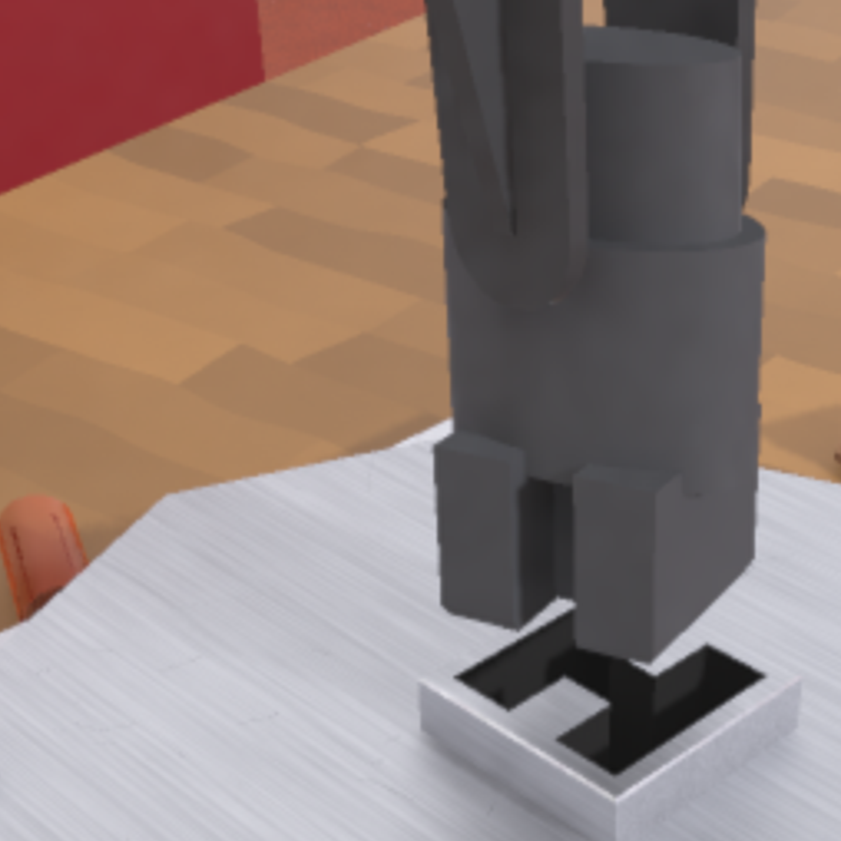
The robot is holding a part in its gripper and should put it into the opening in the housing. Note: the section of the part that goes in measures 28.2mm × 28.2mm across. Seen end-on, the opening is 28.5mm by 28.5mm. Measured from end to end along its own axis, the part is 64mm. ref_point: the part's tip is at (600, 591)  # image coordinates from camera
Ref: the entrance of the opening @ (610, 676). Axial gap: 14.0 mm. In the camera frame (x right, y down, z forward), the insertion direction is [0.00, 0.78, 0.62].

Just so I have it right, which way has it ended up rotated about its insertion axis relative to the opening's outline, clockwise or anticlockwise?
Anticlockwise
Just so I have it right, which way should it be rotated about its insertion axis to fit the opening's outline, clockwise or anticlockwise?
Clockwise
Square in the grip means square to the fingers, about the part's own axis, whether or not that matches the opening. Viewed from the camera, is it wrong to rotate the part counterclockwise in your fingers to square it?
Yes
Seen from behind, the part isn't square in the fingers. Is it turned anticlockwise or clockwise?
anticlockwise
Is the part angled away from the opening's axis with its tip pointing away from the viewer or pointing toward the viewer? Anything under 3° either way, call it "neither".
Toward
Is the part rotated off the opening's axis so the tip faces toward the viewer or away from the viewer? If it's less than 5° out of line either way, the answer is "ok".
Toward
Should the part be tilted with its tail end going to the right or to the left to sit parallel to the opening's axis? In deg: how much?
1° right
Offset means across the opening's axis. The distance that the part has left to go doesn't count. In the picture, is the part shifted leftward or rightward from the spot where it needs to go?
It's shifted leftward.
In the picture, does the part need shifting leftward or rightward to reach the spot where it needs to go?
It needs shifting rightward.
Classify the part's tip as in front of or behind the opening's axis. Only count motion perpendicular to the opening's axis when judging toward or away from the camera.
In front
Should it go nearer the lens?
No
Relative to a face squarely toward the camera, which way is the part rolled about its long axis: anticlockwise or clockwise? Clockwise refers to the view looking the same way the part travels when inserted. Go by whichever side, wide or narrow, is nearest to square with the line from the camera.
Clockwise
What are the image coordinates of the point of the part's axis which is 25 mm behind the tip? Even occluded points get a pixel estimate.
(600, 398)
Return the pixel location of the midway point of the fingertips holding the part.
(603, 270)
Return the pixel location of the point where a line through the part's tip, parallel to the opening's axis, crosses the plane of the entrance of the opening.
(599, 683)
